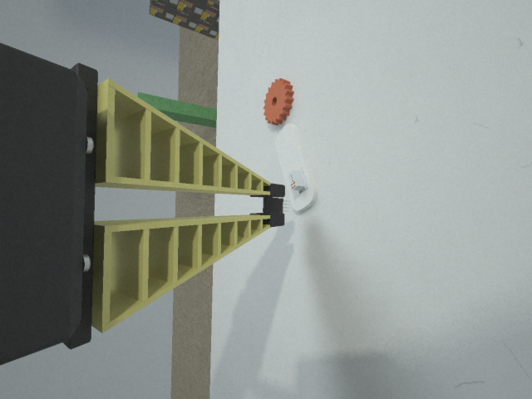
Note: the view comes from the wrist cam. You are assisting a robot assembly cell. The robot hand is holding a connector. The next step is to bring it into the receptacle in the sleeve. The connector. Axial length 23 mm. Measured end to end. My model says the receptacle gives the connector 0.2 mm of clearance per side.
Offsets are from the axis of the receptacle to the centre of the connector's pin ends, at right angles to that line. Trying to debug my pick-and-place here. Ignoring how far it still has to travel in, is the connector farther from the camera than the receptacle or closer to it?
Closer

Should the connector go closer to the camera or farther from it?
Farther

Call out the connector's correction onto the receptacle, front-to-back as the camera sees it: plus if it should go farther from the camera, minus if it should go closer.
+7.0 mm

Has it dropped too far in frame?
Yes

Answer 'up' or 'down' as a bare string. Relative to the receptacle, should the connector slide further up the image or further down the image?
up

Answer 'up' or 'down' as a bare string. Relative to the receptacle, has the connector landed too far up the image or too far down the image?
down
